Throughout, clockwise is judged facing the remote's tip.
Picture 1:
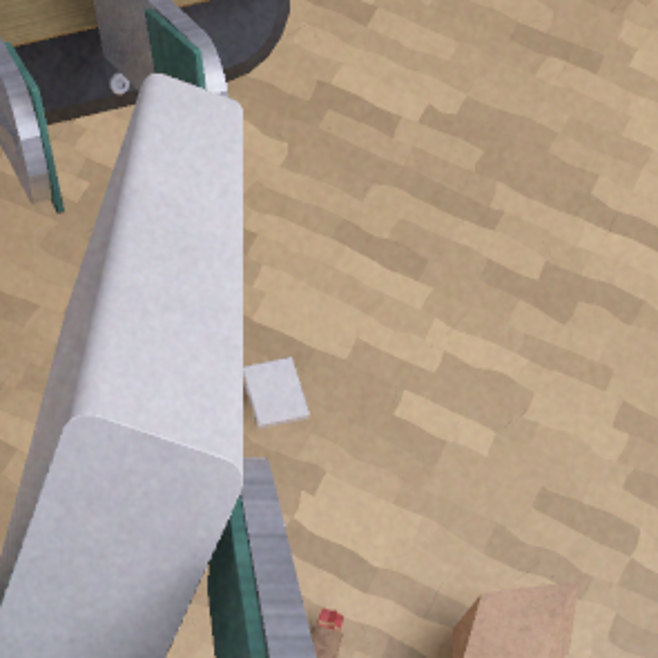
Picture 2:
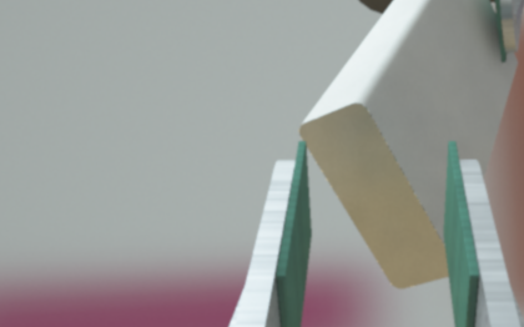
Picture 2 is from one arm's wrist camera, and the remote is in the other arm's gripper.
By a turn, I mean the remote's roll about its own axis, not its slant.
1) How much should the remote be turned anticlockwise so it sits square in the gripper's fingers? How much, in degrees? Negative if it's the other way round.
-18
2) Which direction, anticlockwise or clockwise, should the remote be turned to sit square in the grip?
Clockwise
